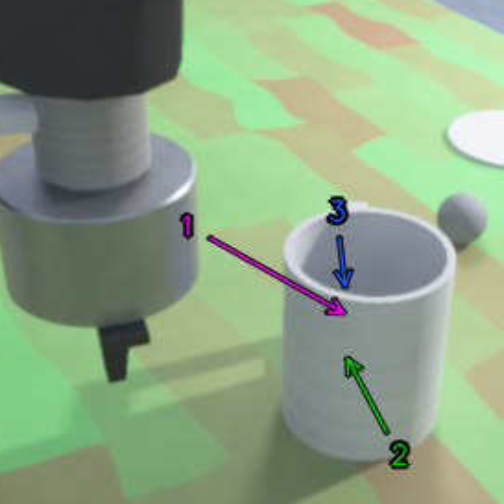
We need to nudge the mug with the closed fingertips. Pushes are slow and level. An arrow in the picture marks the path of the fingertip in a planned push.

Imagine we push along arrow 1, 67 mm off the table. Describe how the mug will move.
It slides, and turns counterclockwise by about 45° (seen from above).
